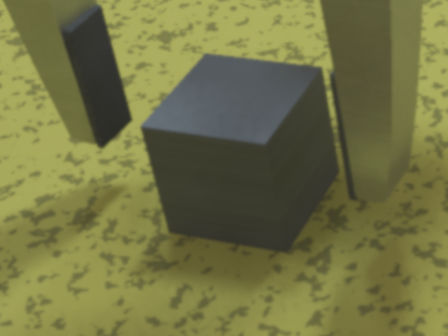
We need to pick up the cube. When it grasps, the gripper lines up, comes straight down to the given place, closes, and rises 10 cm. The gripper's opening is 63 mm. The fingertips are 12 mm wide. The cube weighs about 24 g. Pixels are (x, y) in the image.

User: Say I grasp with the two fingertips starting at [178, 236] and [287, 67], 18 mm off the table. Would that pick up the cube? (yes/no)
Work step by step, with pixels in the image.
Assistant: Way in: clear.
The fingers overlap it by 11 mm from their tips.
Width at the pads: 29 mm
Once gripped, the pads press on it head-on.
Weight: about 24 g
Center of mass: [245, 150], 0 mm horizontally from the middle of where it's gripped
The pads can hold that.
Answer: yes
